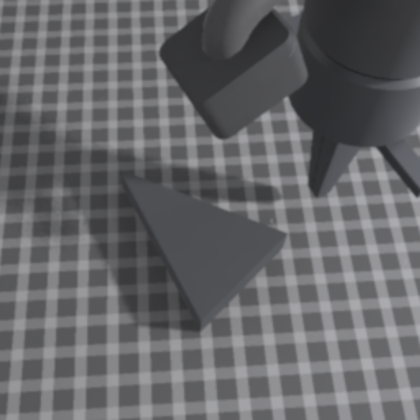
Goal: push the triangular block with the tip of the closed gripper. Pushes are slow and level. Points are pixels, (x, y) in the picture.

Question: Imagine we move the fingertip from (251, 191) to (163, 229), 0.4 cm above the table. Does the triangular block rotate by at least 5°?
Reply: Yes
